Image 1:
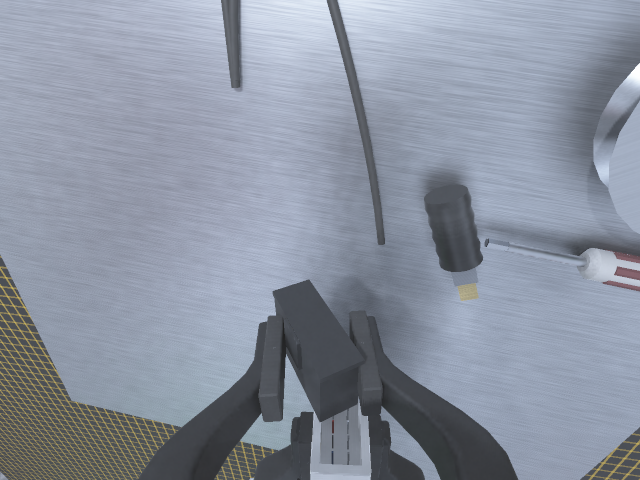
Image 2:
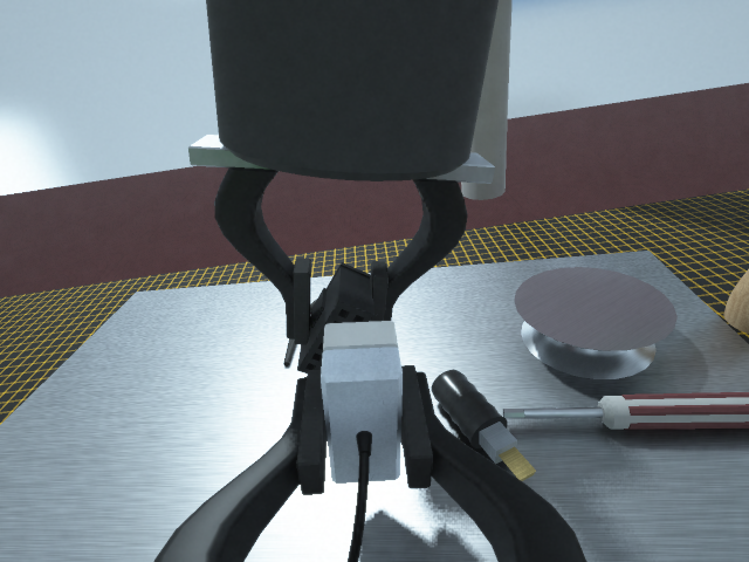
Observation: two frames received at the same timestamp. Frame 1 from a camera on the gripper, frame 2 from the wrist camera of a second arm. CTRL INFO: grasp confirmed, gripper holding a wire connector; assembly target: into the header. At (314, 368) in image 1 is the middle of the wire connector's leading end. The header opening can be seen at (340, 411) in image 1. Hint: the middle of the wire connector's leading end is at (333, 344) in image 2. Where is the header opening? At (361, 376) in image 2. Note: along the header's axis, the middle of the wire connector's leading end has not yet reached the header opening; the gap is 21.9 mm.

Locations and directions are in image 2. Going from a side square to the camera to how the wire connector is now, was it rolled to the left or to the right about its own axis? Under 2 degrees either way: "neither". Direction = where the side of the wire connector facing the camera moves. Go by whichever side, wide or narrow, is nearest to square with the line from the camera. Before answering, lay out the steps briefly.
Across its leading end, its midline runs from (316, 337) to (350, 350)
Square to the camera, that would run from (314, 343) to (352, 345)
So it's rolled about 22° to the right
=> Right

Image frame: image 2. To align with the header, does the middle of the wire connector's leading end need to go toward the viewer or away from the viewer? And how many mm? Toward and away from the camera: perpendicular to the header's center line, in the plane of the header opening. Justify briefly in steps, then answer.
Image 2: leading end at (333, 344), header at (361, 376)
Image 1: leading end at (314, 368), header at (340, 411)
Let g be the gap along the axis, d the offset away from image 2's camera, and s the offset to the right in image 2
s ≈ -10.0 mm
In image 2 it looks 12.7 mm out along the axis: 0.69 g - 0.72 d - 0.04 s = 12.7
In image 1 it looks 14.2 mm out along the axis: 0.52 g + 0.85 d + 0.06 s = 14.2
Solving: g = 22.0 mm, d = 4.0 mm
=> Toward, 4.0 mm

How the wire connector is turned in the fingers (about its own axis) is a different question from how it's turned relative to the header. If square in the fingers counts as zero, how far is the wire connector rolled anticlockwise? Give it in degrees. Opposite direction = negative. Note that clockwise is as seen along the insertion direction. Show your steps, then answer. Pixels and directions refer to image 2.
Across its leading end, its midline runs from (316, 337) to (350, 350)
Square in the fingers, that would run from (314, 343) to (352, 345)
So it's rolled about 23° anticlockwise
=> 23

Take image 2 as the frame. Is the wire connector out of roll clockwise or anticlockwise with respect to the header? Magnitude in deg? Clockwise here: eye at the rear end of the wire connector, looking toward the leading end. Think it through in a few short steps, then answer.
Across its leading end, its midline runs from (316, 337) to (350, 350)
Matched to the header, that would run from (314, 344) to (352, 343)
So it's rolled about 29° anticlockwise
=> Anticlockwise, 29 degrees

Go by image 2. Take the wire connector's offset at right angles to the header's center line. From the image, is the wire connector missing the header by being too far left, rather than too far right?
Yes

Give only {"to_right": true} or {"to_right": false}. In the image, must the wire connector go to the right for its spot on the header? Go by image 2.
{"to_right": true}
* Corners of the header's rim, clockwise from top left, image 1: (323, 369), (357, 370), (362, 465), (319, 463)
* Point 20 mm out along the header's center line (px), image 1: (341, 380)
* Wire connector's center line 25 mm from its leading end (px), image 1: (313, 323)
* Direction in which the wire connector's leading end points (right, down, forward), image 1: [0.00, 0.81, 0.58]
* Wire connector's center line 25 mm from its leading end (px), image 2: (336, 305)
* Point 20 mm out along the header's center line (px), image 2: (360, 339)
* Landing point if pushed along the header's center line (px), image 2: (331, 385)
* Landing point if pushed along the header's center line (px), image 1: (315, 402)
